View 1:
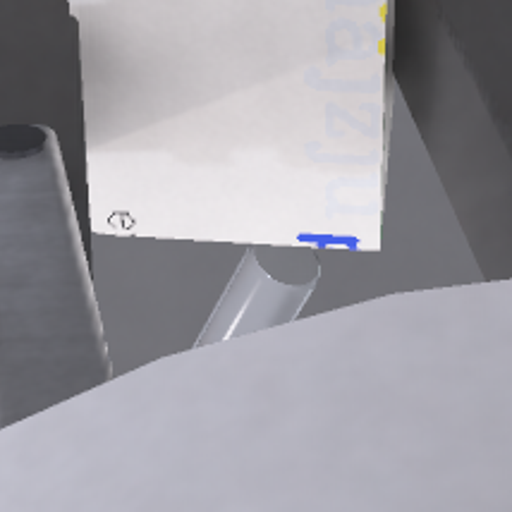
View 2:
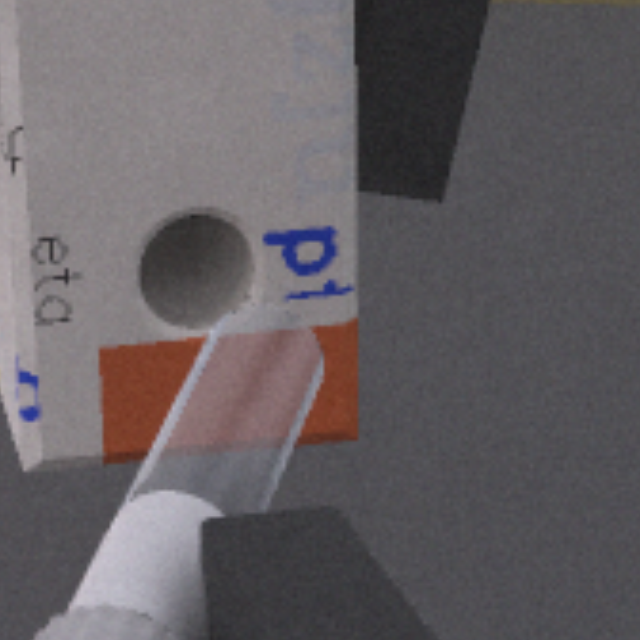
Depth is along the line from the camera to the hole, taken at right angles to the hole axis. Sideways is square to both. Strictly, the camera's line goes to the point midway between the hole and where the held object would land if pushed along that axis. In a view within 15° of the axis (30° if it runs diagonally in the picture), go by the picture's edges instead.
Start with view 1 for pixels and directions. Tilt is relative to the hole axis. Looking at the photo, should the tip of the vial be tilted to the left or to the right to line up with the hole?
To the left.

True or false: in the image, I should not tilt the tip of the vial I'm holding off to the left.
False

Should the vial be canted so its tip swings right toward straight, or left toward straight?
Left

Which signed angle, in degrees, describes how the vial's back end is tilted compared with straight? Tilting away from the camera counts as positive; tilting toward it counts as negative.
+10.2°

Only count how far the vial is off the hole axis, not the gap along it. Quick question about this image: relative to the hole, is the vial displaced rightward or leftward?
It's displaced rightward.

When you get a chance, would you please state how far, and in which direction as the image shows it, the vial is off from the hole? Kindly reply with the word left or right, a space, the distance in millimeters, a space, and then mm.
right 1.5 mm

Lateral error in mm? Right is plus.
1.5 mm
